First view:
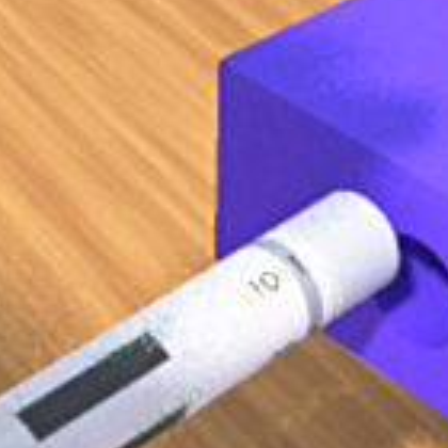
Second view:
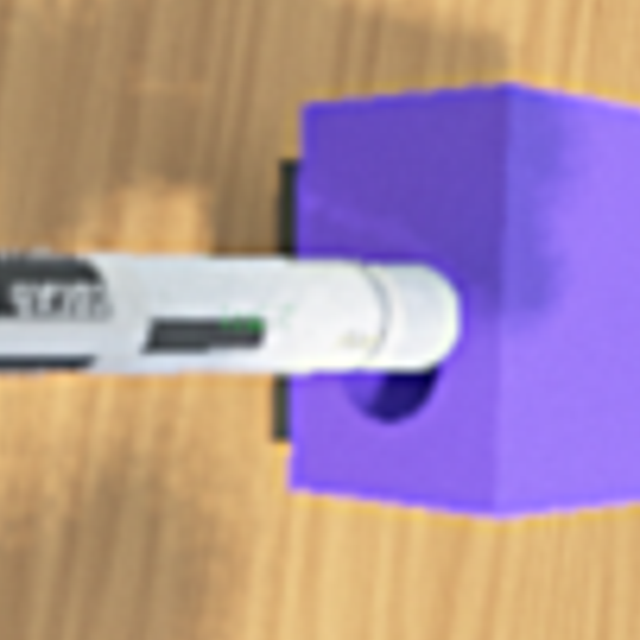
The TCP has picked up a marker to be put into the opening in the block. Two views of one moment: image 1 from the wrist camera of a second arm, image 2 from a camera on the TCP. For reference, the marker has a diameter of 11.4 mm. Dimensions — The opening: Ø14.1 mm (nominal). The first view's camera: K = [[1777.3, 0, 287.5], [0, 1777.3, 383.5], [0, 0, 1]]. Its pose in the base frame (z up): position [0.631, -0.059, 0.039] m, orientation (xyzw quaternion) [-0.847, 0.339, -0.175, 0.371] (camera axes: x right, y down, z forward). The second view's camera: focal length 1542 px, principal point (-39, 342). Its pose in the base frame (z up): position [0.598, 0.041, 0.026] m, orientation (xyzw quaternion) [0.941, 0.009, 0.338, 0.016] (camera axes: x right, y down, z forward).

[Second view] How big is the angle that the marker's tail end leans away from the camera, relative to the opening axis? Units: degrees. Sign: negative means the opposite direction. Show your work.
Leading end at (419, 316)
50 mm back along its center line: (95, 314)
If it were straight, that would be at (108, 307)
The difference has a component of 12.9 px further from the camera
At about 7.49 px/mm, that's 12.9 / 7.49 = 1.7 mm
Its tail end leans asin(1.7 / 50) = 2° that way, so its leading end points nearer to the camera
Answer: +2
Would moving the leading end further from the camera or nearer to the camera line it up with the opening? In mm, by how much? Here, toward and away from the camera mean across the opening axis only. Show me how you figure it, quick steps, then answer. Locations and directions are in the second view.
The second view: leading end at (419, 316), opening at (387, 364)
The first view: leading end at (365, 235), opening at (413, 291)
Let g be the gap along the axis, d the offset away from the second view's camera, and s the offset downward in the second view
s ≈ -5.6 mm
In the second view it looks -3.5 mm out along the axis: 0.57 g + 0.82 d + 0.02 s = -3.5
In the first view it looks 1.2 mm out along the axis: 0.79 g + 0.48 d - 0.39 s = 1.2
Solving: g = 2.2 mm, d = -5.7 mm
Answer: Further, 5.7 mm
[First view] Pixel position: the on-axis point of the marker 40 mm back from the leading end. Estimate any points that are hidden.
(86, 413)
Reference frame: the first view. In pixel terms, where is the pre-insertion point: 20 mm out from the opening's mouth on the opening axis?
(285, 371)
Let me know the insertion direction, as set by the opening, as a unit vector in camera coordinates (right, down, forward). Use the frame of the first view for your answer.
[0.71, -0.44, 0.55]
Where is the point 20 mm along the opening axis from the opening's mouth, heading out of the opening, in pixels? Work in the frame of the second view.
(279, 364)
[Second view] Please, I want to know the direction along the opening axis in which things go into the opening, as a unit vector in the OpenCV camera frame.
[0.77, 0.01, 0.64]
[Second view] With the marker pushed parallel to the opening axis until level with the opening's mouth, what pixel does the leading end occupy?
(431, 317)
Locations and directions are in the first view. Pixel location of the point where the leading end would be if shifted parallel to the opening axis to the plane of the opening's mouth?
(379, 226)
